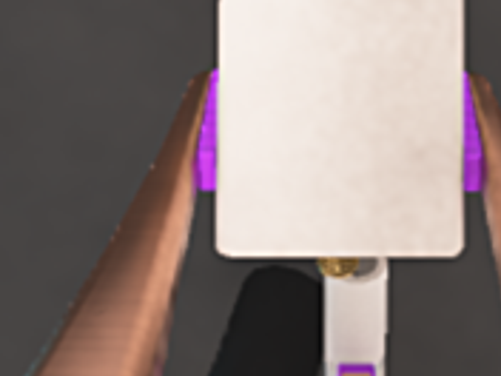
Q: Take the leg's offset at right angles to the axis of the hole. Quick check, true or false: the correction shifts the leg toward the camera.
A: False
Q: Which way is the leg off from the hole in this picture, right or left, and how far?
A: Left, 2.7 mm
